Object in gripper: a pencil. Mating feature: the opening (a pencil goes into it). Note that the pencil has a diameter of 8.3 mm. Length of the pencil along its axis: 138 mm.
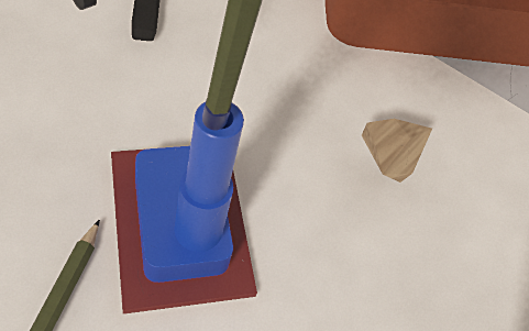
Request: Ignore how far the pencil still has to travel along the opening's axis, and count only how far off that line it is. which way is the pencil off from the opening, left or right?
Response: left
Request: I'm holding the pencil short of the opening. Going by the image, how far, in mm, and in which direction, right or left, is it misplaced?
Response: 1.6 mm, left
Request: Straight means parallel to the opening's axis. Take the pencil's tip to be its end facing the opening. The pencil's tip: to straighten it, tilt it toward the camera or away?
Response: Toward, by 14°.
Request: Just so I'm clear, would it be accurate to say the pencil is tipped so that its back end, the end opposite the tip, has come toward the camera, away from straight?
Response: Yes
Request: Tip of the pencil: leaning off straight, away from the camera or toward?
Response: Away
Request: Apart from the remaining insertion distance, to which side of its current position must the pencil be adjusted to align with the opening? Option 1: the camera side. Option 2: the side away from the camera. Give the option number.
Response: 2
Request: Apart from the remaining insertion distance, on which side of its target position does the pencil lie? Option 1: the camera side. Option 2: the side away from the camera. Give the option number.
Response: 1
